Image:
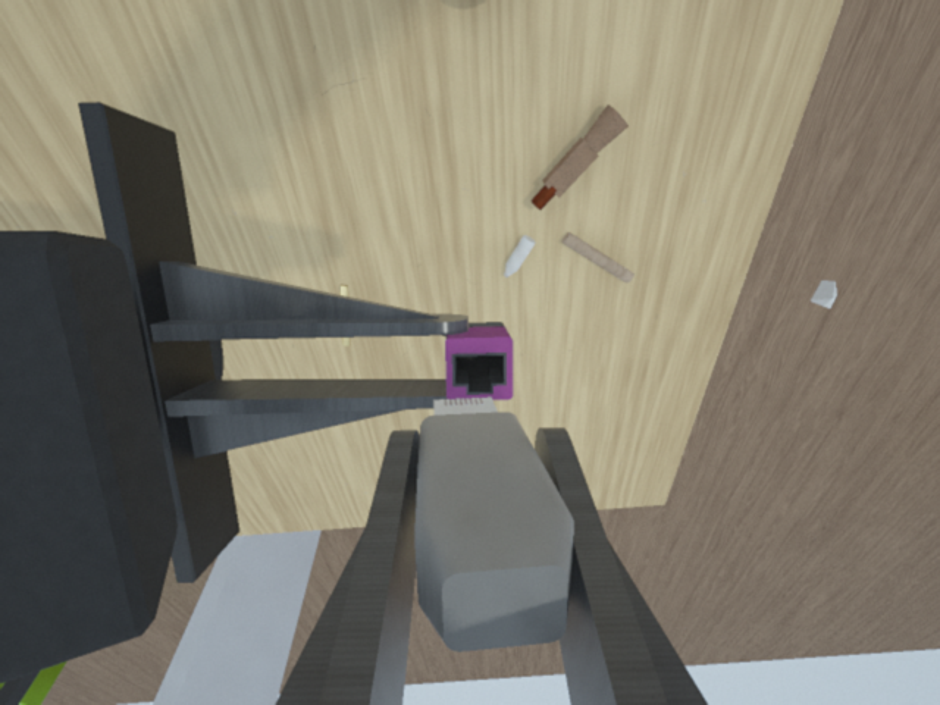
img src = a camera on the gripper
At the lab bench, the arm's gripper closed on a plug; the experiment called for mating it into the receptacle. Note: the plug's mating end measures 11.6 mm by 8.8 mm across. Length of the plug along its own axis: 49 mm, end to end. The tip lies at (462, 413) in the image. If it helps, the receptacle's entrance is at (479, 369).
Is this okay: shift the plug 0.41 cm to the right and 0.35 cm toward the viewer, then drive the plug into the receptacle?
No. Swing the plug's rear end 4.9° to the left, pivoting on its tip. Then make that move, and guide it straight in.

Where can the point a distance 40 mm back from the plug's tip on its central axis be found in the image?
(491, 543)

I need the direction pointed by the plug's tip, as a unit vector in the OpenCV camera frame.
[-0.10, -0.22, 0.97]

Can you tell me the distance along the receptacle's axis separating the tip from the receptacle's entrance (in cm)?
2.05 cm

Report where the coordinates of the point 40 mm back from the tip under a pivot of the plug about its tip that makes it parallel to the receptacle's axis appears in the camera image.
(460, 545)

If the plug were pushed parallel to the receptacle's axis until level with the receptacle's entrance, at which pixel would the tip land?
(463, 384)

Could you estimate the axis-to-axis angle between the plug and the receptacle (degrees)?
4.9°
